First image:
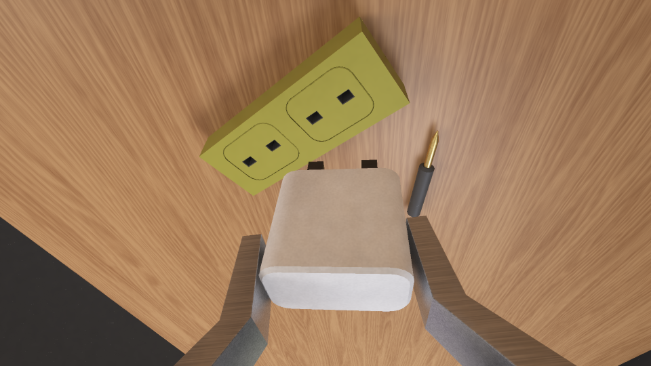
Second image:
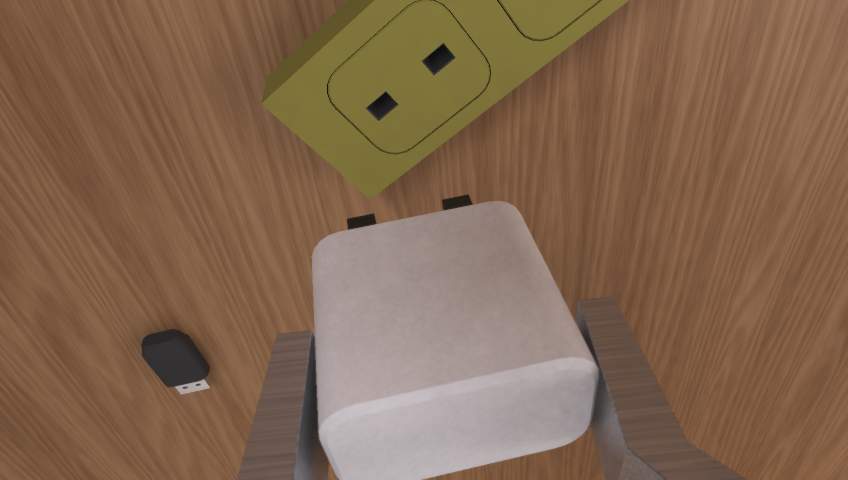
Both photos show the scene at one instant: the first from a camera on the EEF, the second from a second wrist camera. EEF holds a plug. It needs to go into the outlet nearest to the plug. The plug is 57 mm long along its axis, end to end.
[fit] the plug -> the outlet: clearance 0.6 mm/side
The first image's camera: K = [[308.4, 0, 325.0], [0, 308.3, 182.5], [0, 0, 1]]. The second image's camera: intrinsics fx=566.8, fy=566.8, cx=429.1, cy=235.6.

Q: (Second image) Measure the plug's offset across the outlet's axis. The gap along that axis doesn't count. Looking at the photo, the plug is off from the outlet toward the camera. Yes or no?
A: No
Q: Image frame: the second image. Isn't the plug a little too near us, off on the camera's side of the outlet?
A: No
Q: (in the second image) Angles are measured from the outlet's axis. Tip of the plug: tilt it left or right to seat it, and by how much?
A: Right by 3°
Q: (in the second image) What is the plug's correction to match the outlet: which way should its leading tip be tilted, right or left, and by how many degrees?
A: Right, 3 degrees
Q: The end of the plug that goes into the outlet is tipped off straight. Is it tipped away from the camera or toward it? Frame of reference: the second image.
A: toward
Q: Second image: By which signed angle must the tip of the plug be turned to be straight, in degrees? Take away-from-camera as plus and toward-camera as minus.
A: +2°
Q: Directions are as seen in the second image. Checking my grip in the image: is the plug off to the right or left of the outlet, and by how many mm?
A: Left, 7 mm
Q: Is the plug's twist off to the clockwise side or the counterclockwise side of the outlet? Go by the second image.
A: clockwise
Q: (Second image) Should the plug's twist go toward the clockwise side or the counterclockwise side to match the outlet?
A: counterclockwise
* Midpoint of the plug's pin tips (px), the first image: [342, 163]
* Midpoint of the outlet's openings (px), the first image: [329, 107]
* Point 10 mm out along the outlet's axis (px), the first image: [329, 117]
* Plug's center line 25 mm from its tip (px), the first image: [340, 208]
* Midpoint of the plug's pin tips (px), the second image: [408, 211]
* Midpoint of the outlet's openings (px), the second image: [409, 83]
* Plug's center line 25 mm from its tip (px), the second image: [428, 288]
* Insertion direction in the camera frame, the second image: [-0.13, -0.62, 0.77]
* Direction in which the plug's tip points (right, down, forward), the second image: [-0.18, -0.63, 0.75]
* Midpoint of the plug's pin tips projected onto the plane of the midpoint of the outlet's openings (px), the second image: [390, 106]
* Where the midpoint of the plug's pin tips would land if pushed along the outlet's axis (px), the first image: [341, 96]
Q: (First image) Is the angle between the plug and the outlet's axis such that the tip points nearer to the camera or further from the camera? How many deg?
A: 1 degree further
